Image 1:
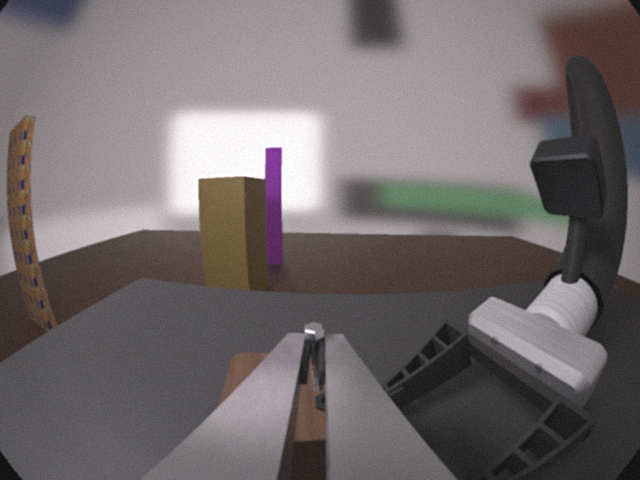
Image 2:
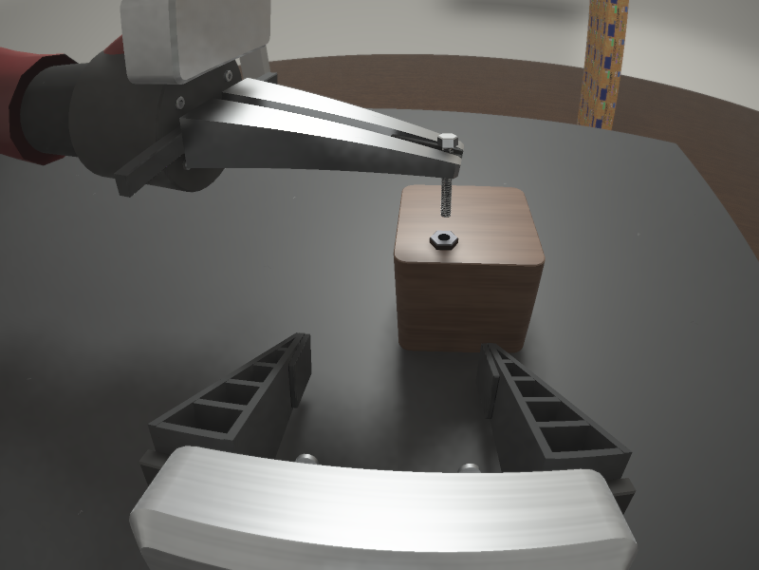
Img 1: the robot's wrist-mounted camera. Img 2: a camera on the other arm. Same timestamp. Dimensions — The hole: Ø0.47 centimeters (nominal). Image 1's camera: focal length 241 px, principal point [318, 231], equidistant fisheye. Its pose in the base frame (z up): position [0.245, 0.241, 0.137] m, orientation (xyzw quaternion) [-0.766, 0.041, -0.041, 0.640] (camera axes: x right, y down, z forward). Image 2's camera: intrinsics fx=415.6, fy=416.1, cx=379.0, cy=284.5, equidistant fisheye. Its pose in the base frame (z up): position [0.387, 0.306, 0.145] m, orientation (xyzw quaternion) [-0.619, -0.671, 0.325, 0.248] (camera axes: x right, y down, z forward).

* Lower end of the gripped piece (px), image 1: [318, 388]
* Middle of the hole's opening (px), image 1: [326, 399]
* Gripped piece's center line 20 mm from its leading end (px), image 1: [315, 352]
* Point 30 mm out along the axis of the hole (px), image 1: [329, 347]
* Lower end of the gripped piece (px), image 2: [445, 215]
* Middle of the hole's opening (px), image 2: [444, 237]
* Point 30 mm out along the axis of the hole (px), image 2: [445, 165]
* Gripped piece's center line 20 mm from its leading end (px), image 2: [447, 165]
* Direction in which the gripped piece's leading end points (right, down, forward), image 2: [0.05, 0.78, 0.62]
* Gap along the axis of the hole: 7.6 mm
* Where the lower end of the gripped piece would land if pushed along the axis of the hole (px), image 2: [445, 232]
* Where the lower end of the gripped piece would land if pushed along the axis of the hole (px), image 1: [318, 399]
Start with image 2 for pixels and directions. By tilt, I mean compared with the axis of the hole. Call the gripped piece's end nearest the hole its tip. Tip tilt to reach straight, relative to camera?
4° away from the camera.
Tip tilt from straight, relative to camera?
4° toward the camera.
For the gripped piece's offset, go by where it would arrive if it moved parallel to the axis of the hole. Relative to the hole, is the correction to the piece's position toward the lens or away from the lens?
Toward the lens
